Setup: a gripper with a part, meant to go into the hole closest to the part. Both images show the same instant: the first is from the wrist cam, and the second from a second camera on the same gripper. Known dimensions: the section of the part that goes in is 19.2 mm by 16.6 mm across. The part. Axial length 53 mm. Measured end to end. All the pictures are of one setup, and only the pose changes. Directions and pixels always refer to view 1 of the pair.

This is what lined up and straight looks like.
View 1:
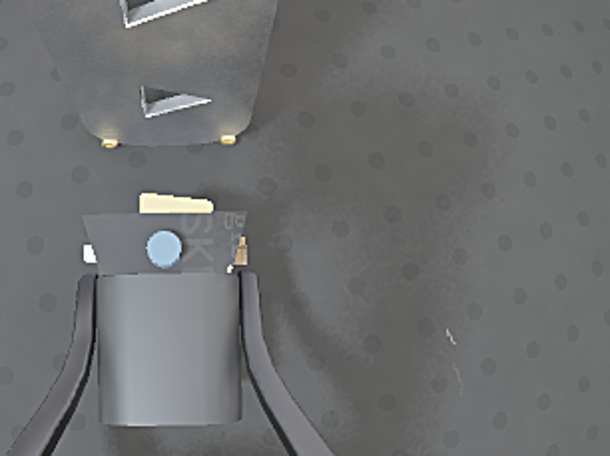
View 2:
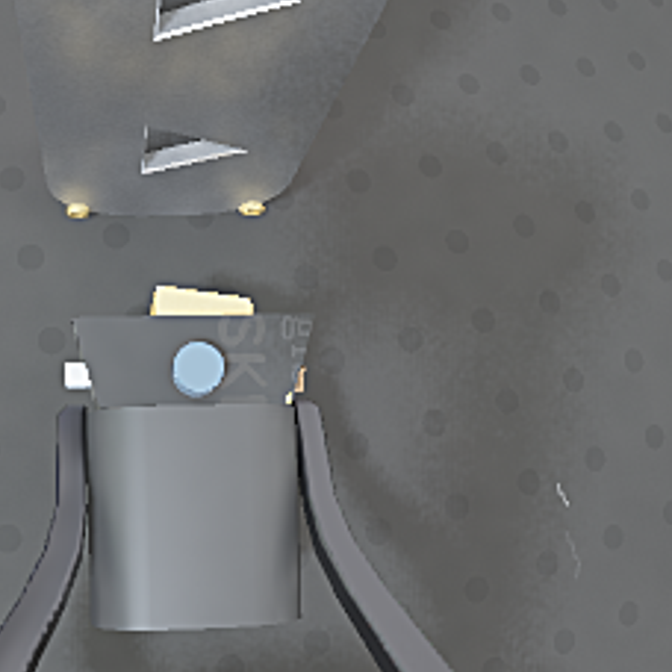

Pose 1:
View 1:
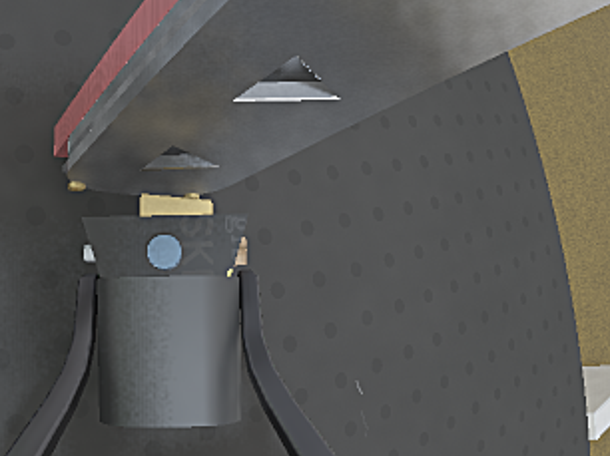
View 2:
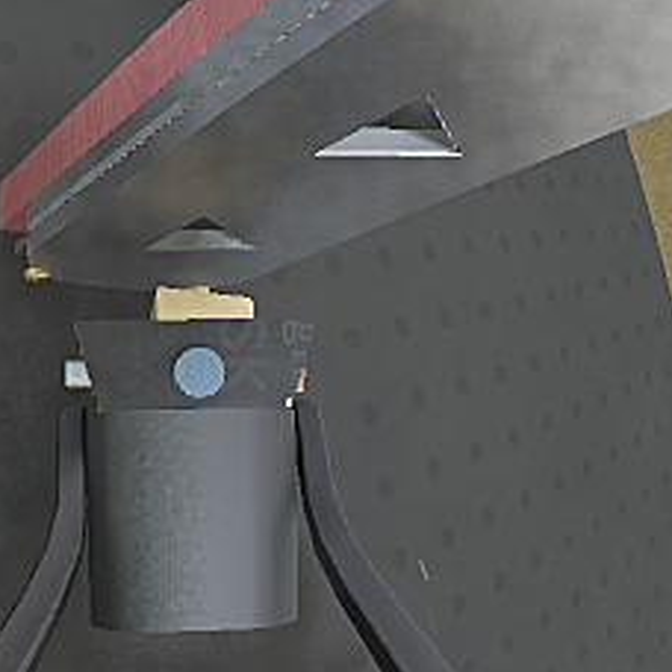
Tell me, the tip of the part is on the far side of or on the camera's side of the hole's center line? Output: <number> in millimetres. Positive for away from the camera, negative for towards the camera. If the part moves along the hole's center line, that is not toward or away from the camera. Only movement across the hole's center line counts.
-0.5
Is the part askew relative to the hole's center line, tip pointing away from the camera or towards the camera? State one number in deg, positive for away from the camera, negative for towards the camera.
-3
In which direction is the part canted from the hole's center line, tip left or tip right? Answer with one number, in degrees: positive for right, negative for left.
0
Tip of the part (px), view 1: (166, 201)
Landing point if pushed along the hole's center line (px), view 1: (166, 161)

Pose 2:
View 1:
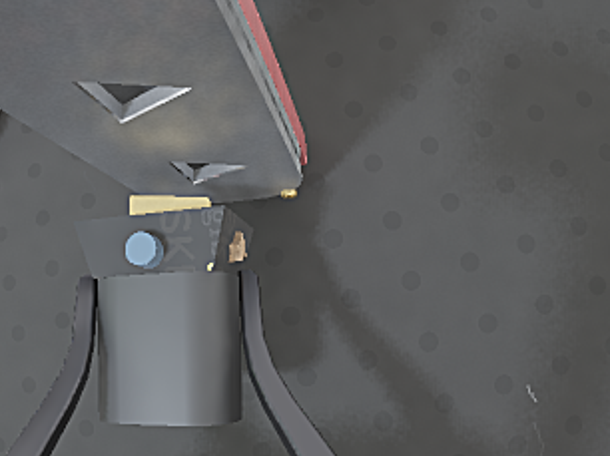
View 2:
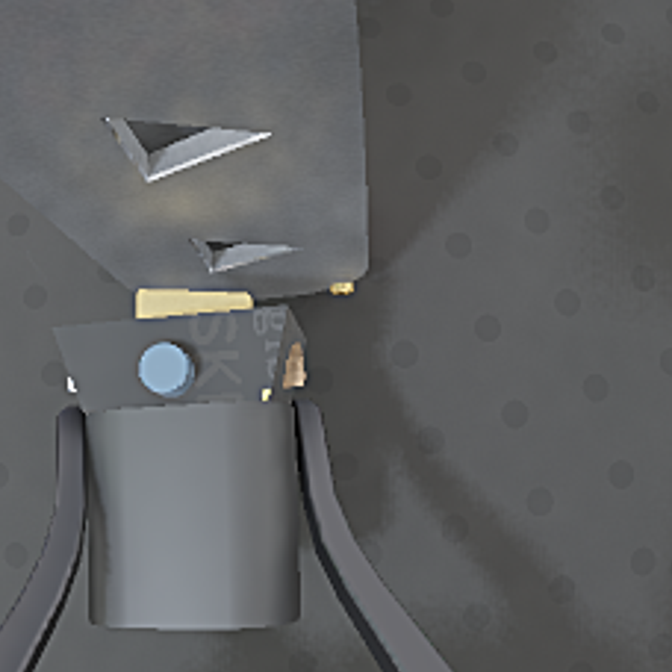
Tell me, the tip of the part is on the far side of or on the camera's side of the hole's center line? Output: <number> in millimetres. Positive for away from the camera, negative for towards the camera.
-3.4
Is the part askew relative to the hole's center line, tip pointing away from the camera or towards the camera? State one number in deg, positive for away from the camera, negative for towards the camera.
0
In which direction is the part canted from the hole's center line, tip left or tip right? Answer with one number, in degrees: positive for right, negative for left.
0
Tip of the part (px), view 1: (166, 202)
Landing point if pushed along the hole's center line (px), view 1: (166, 167)
